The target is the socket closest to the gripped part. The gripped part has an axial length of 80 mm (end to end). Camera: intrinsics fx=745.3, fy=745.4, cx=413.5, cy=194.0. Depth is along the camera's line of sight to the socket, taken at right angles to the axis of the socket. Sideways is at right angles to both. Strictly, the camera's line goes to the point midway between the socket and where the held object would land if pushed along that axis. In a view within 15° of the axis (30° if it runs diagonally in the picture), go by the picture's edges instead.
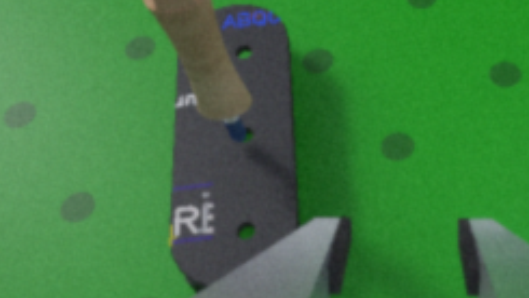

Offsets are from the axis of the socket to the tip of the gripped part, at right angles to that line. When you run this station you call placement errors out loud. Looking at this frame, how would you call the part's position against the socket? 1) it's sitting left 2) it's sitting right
1
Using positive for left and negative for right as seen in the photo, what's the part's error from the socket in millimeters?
+1.3 mm
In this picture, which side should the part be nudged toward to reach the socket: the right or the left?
It should be nudged toward the right.
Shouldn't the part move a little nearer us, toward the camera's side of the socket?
No
